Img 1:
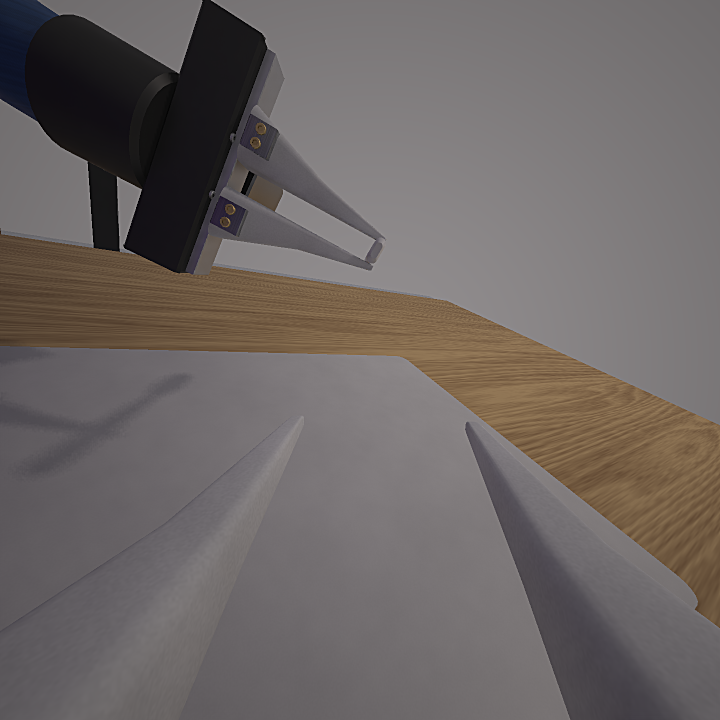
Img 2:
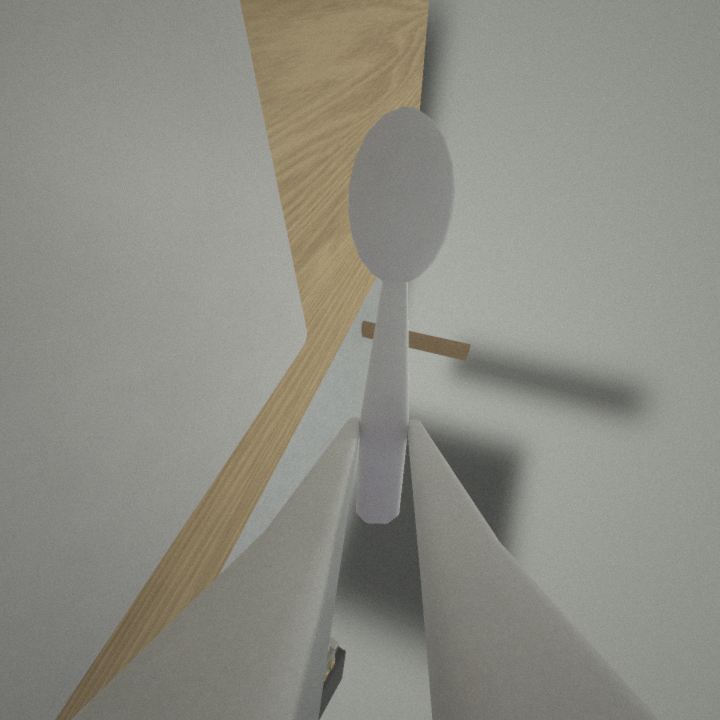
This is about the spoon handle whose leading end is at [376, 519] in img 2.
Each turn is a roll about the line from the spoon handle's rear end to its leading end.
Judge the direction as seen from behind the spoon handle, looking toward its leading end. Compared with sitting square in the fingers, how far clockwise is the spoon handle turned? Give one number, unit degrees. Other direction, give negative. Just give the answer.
-4

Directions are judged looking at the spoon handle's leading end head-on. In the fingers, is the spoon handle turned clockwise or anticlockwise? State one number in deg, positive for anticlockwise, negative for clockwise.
-4

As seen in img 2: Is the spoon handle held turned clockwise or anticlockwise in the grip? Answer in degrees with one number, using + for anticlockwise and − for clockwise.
4
